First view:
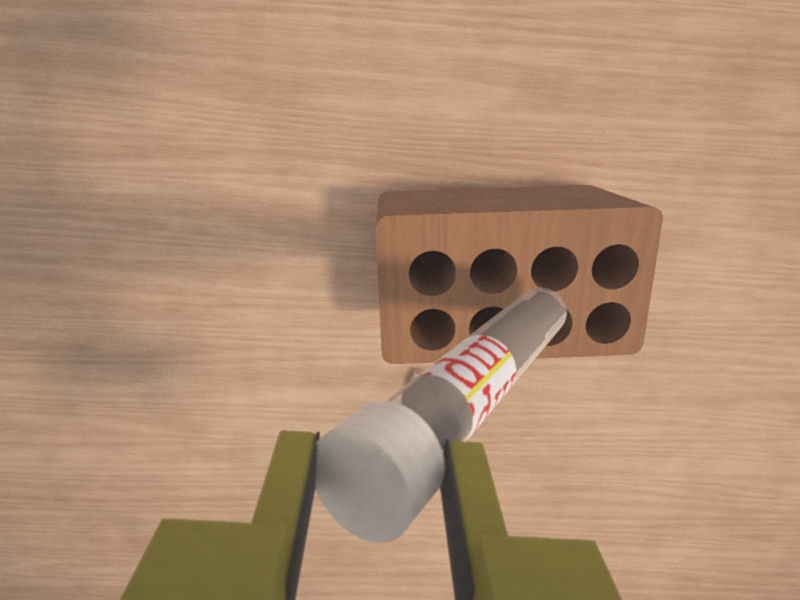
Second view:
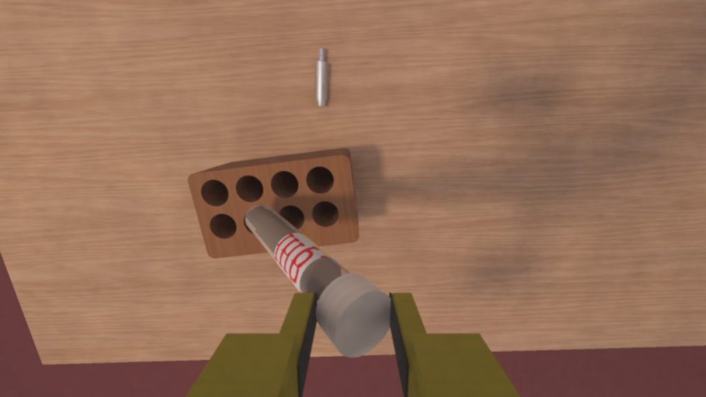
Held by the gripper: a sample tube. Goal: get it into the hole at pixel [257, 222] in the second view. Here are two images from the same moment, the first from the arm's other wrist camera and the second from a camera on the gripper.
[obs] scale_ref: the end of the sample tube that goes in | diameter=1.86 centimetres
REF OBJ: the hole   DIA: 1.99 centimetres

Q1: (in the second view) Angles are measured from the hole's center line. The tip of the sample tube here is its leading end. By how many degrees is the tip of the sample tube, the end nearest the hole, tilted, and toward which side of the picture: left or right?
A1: 33° to the left

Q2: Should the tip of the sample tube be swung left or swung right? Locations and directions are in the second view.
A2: It should be swung right.

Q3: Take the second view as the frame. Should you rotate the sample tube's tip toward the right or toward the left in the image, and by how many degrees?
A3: Toward the right, 33°

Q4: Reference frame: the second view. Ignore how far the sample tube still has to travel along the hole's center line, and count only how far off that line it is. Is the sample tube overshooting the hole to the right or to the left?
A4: right

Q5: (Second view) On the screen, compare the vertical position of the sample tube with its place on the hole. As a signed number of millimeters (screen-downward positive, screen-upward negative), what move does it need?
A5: +11.0 mm

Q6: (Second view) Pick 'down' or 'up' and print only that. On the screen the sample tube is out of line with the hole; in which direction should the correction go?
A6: down

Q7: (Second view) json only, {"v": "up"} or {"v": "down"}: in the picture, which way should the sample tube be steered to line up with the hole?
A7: {"v": "down"}
